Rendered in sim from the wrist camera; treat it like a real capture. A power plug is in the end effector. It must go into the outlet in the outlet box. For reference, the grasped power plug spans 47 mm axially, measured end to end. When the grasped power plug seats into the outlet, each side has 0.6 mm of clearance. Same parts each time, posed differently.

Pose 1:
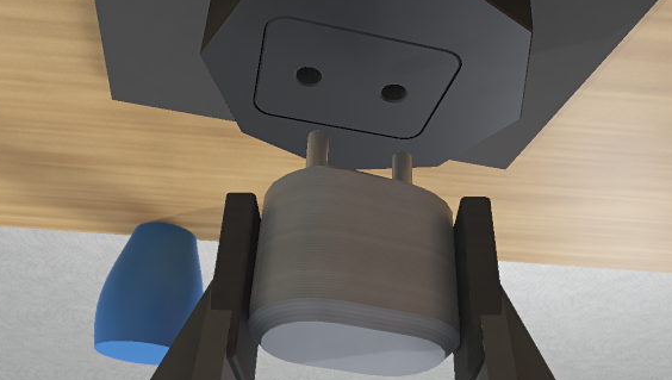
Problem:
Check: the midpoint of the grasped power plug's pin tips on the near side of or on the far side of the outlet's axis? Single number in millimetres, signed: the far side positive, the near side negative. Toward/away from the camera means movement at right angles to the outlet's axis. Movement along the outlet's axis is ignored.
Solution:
4.6

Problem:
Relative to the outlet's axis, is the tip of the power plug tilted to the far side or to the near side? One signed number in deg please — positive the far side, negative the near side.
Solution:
6

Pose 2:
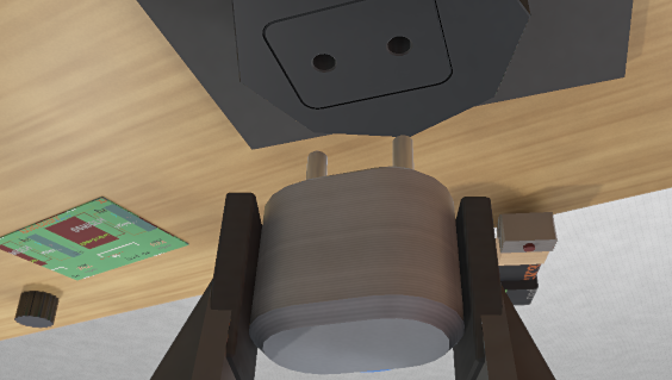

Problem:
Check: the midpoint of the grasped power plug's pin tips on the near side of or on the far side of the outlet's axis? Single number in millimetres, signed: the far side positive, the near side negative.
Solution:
-2.8

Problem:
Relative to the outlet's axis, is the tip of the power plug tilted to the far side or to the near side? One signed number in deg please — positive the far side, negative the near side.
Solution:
6

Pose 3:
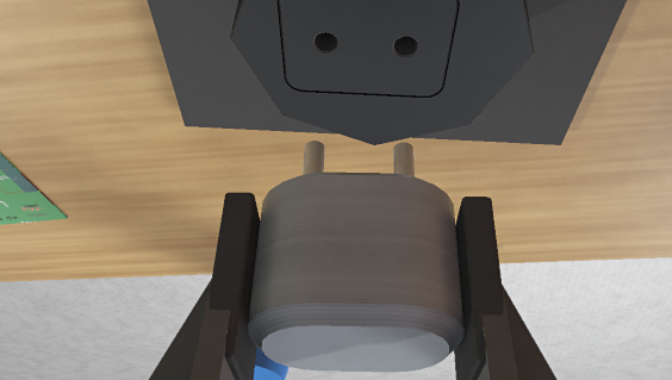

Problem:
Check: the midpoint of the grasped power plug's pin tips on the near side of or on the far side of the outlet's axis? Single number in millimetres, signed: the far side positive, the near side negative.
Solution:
2.4

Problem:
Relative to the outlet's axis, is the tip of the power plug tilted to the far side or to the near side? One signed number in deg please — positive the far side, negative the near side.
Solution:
0
